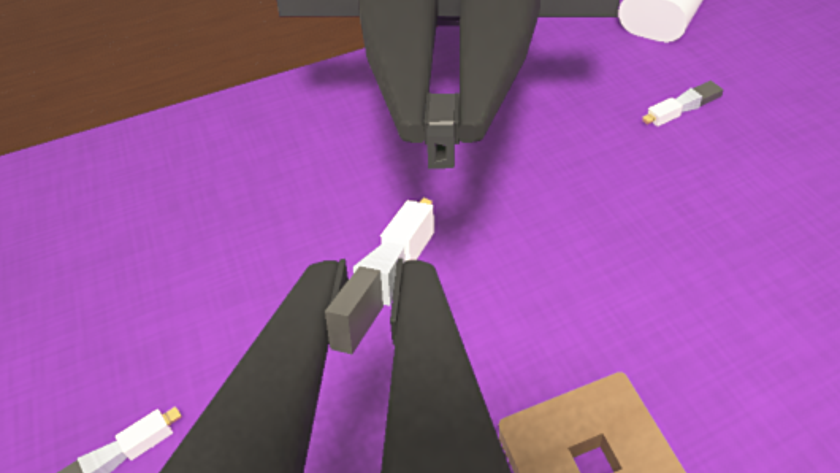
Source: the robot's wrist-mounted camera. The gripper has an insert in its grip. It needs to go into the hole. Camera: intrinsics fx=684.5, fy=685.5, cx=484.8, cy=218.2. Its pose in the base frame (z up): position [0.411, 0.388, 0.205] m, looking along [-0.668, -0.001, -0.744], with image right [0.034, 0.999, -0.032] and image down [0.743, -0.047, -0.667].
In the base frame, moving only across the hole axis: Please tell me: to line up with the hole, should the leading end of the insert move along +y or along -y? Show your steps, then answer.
Move right ≈ 2.1 mm, along [0.03, 0.99, -0.13]
Move farther from the camera ≈ -5.2 mm, along [0.21, -0.13, -0.97]
y: 2.1 × 0.99 + -5.2 × -0.13 = 2.8 mm
Answer: +y
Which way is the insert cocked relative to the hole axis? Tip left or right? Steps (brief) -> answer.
Tip at (428, 206)
30 mm back along its center line: (370, 287)
If it were straight, that would be at (421, 299)
The difference has a component of 51.3 px left
At about 5.49 px/mm, that's 51.3 / 5.49 = 9.3 mm
Its rear end leans asin(9.3 / 30) = 18° that way, so its tip points right
Answer: right
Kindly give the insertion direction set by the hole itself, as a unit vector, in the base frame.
[-0.98, 0.00, -0.22]
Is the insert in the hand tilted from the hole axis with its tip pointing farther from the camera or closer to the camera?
farther
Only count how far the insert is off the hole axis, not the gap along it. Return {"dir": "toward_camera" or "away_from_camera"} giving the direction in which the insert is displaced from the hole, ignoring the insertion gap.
{"dir": "away_from_camera"}
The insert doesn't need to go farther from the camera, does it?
No, it doesn't.
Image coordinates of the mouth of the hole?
(440, 152)
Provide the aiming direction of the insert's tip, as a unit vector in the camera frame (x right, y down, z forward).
[0.28, -0.51, 0.81]
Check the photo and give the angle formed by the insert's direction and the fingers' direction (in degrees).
19°
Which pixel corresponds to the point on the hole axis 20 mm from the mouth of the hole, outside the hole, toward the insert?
(438, 201)
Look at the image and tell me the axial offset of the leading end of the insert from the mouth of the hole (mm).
14.5 mm
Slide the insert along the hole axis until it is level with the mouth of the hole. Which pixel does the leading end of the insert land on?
(430, 171)
